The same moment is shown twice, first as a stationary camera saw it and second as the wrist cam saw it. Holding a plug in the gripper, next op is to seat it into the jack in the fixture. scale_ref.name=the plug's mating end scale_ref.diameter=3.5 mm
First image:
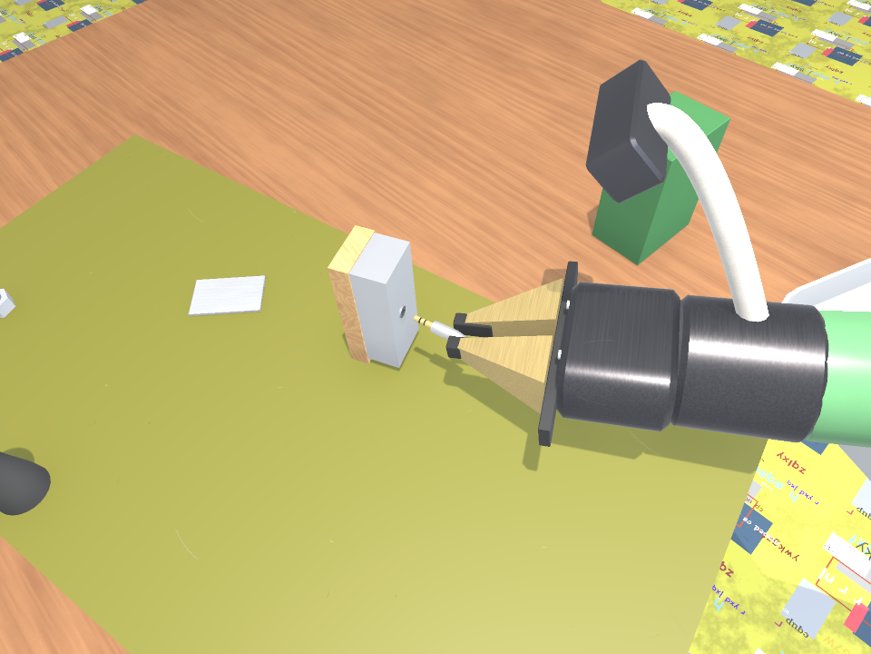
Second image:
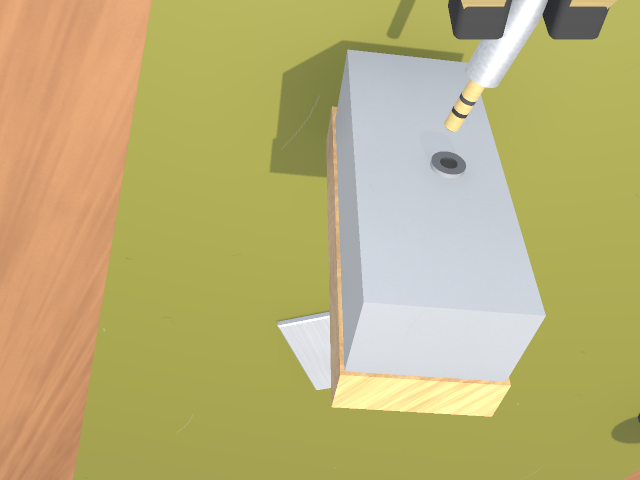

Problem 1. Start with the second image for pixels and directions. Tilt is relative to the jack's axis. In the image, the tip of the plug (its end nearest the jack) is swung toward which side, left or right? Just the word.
left

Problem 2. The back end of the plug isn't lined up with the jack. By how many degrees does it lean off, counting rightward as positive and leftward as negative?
+11°

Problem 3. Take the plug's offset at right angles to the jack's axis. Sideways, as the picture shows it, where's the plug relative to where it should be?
Too far left

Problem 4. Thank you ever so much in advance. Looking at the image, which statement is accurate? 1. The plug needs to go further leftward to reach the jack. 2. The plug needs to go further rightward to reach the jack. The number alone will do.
2

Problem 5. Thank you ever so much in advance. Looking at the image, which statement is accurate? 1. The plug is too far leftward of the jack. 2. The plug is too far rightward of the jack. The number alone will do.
1

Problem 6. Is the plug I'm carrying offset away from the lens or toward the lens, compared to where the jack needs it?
It's offset away from the lens.

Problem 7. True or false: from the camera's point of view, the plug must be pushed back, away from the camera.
False
